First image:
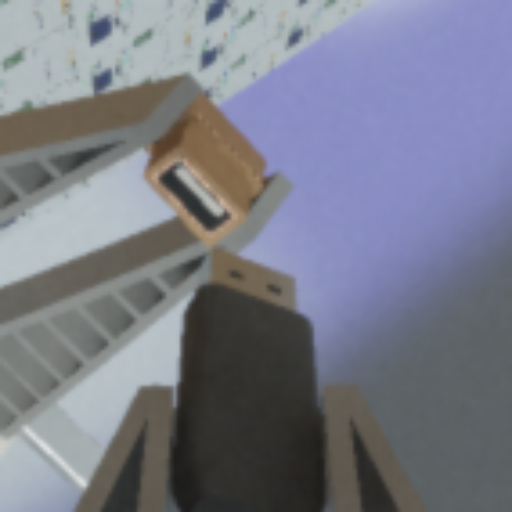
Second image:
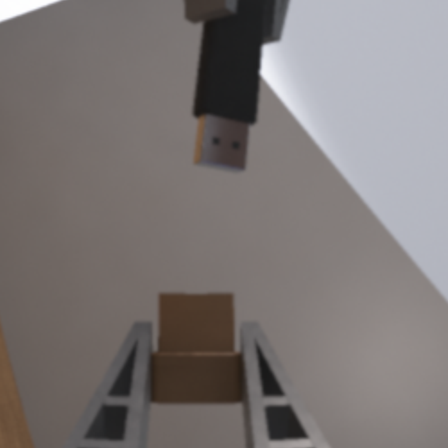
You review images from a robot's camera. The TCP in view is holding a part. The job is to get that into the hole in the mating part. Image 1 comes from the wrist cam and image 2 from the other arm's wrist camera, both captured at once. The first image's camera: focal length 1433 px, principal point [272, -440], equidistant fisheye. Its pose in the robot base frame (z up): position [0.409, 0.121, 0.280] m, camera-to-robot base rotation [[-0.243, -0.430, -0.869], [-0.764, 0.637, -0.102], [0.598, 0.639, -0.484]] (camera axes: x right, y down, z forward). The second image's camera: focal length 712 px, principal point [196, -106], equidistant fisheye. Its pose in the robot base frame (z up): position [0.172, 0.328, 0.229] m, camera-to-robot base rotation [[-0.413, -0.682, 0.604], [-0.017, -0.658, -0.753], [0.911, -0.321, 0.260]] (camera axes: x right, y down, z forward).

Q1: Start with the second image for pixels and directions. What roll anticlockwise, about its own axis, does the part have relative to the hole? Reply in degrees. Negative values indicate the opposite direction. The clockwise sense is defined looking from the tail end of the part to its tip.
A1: +24

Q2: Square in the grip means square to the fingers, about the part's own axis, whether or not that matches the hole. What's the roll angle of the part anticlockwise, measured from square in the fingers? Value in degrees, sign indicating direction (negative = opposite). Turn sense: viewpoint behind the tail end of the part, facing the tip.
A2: -25

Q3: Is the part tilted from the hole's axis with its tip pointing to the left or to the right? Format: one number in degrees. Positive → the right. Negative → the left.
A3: -6

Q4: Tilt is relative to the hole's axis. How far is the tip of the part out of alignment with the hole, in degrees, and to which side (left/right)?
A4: 6 degrees, left

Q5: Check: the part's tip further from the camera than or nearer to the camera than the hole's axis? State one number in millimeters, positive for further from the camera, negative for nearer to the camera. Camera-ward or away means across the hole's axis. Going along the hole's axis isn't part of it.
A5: +8.8

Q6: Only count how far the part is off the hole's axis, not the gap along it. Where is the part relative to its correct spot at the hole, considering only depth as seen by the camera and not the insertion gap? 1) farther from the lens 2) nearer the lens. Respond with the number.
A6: 1
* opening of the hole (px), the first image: [194, 197]
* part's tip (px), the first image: [247, 274]
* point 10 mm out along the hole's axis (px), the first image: [187, 222]
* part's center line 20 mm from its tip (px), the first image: [248, 355]
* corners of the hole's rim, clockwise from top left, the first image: [155, 177], [179, 158], [233, 216], [210, 234]
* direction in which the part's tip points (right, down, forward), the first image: [-0.02, -0.03, 1.00]
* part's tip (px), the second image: [219, 167]
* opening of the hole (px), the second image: [196, 294]
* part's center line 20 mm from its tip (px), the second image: [227, 89]
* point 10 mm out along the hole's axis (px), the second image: [196, 249]
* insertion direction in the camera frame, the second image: [0.00, 0.82, -0.57]
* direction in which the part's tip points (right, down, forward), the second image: [-0.11, 0.81, -0.57]
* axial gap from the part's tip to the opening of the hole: 30.9 mm
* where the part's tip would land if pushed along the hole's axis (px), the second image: [220, 296]
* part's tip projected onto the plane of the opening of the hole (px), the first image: [261, 189]

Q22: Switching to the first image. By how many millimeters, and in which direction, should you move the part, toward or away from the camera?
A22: 3.7 mm away from the camera
